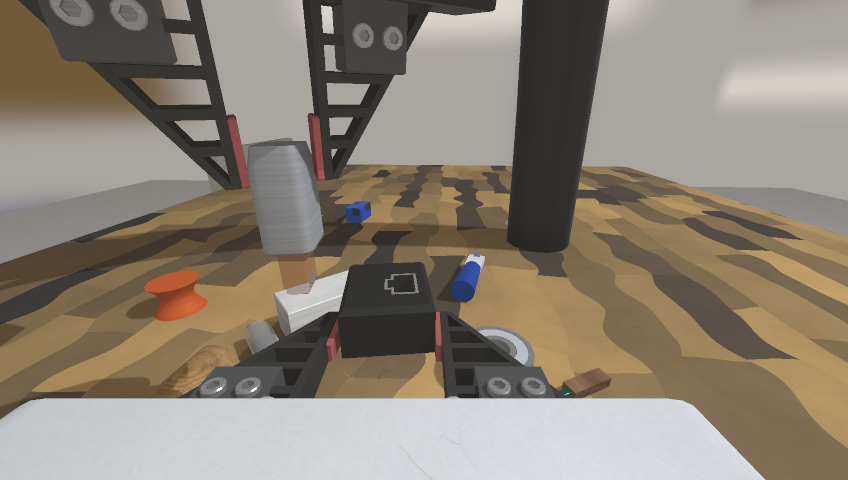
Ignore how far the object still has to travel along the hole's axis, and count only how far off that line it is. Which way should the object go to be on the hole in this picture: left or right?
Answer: right
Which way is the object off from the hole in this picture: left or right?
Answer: left
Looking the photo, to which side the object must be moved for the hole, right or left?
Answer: Right
